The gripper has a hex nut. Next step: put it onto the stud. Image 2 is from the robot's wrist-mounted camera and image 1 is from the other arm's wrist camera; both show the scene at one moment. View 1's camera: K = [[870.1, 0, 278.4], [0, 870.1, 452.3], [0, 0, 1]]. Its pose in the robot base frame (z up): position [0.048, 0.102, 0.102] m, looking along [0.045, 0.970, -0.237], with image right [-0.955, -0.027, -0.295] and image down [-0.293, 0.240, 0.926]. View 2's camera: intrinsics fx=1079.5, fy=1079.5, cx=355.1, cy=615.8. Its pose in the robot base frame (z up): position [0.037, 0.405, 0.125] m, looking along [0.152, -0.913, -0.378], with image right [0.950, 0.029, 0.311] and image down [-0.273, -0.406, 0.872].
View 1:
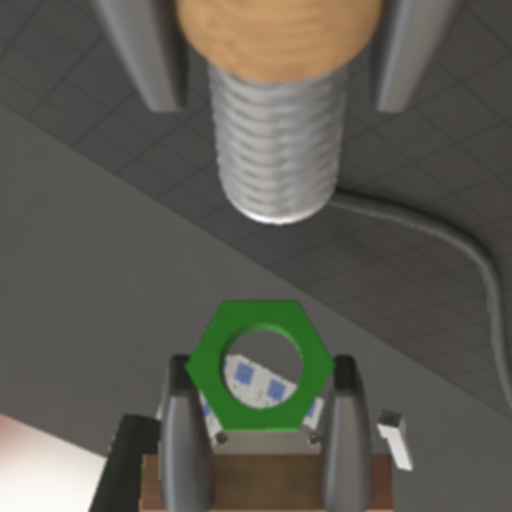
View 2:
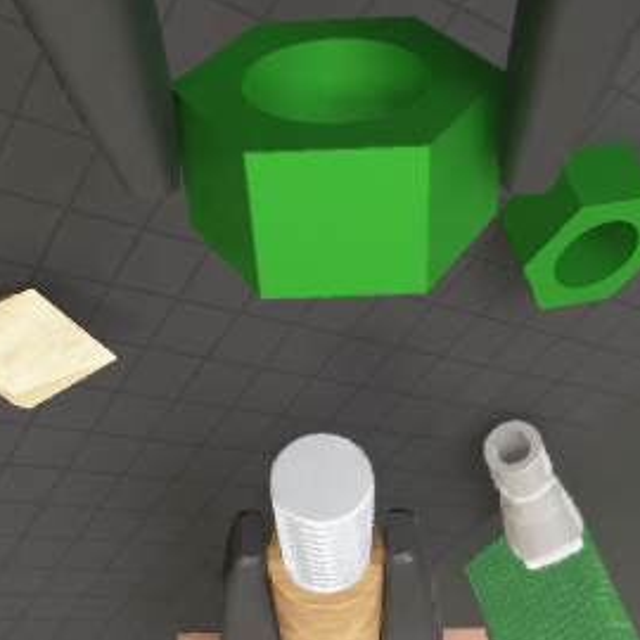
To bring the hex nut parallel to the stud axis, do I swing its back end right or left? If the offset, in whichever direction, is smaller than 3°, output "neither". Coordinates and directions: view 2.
neither
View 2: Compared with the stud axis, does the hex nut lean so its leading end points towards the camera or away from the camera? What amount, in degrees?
Towards, 21°
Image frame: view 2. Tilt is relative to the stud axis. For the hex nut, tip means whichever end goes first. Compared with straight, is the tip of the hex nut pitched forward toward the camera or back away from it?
The tip is pitched forward toward the camera.
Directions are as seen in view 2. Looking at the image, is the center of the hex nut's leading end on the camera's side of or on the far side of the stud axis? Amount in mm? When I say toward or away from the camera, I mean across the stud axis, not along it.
Camera's side, 3 mm
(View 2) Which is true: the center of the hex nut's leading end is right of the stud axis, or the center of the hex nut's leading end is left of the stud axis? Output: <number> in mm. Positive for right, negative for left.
5
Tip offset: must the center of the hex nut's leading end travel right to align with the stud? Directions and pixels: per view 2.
No
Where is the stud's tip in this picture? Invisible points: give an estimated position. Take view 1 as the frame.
[278, 174]
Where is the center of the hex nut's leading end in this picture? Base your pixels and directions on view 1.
[260, 365]
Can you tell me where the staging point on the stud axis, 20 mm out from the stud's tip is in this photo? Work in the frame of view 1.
[278, 239]
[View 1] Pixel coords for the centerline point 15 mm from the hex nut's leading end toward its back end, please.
[263, 368]
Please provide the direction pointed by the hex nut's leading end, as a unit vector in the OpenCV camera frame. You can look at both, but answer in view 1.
[-0.03, 0.04, -1.00]
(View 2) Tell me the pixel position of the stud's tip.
[321, 477]
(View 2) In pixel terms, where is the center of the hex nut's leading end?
[343, 222]
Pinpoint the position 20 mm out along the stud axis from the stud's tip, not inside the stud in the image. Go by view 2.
[318, 422]
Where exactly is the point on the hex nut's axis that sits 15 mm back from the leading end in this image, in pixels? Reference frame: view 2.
[337, 97]
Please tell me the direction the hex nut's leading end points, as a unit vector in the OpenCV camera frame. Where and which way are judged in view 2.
[0.04, 0.64, 0.76]
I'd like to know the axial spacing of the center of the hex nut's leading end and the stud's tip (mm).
73 mm
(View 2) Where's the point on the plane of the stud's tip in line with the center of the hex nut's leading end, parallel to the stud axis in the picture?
[346, 489]
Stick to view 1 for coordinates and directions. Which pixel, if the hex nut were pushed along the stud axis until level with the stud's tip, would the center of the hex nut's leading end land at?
[251, 187]
